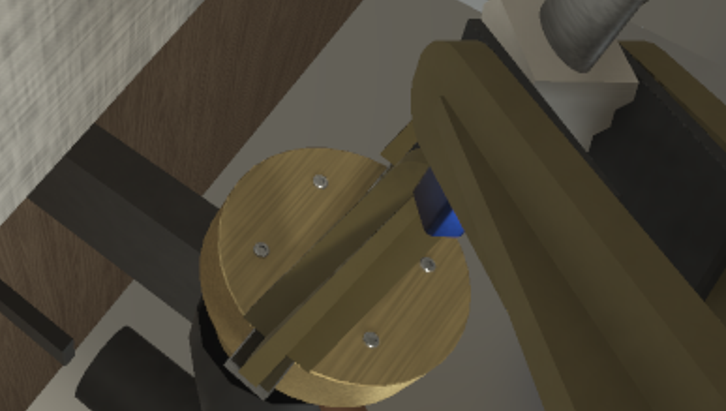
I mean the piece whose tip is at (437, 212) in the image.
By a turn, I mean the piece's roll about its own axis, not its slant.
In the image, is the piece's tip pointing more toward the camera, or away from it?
away
